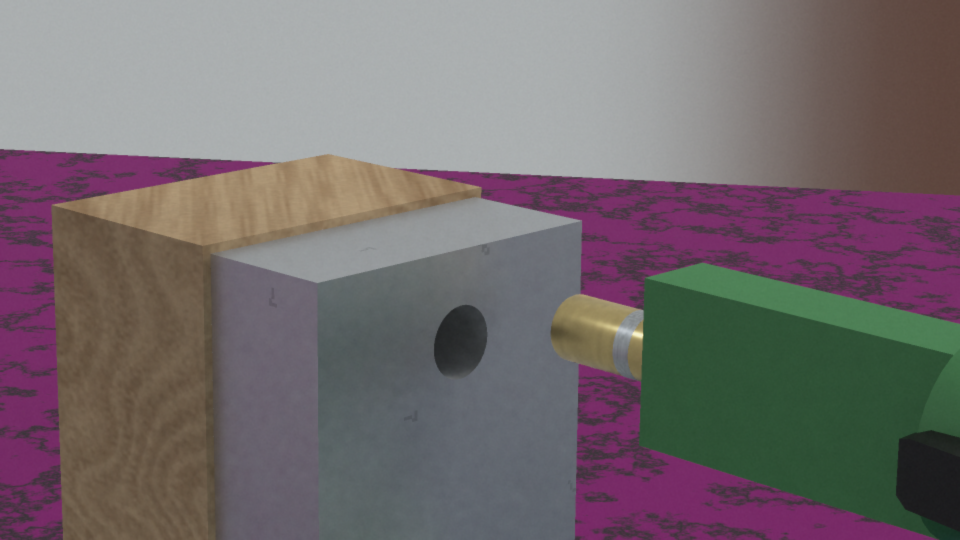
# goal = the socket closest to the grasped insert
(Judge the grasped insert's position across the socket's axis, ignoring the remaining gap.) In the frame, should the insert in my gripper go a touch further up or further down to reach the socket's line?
down
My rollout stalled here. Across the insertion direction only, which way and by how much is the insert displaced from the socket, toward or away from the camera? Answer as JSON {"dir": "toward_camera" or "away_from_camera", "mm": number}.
{"dir": "away_from_camera", "mm": 5.3}
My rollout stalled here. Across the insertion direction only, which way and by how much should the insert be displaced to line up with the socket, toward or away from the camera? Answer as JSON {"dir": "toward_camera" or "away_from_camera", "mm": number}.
{"dir": "toward_camera", "mm": 5.3}
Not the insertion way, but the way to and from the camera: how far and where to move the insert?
5.3 mm closer to the camera
